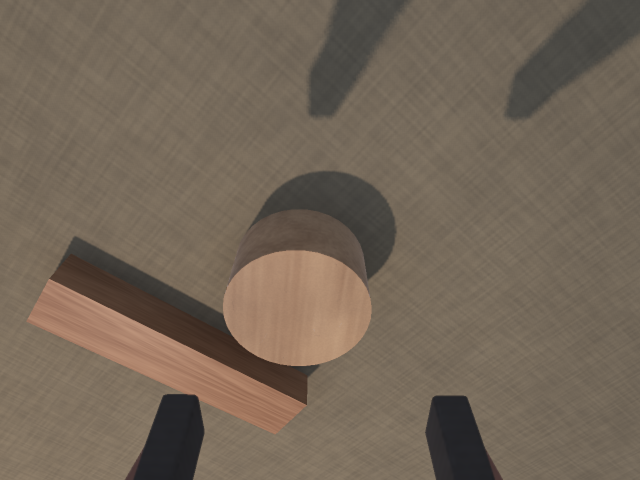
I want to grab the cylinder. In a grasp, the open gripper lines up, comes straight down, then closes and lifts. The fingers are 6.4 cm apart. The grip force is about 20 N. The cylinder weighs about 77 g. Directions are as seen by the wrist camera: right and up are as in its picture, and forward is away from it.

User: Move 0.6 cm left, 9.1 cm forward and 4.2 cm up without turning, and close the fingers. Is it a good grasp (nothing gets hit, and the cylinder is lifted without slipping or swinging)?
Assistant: No

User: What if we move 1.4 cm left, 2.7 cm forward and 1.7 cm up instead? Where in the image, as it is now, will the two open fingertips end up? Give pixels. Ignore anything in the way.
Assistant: (182, 334) and (369, 335)

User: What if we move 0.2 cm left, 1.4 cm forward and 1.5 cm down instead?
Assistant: (206, 443) and (410, 444)
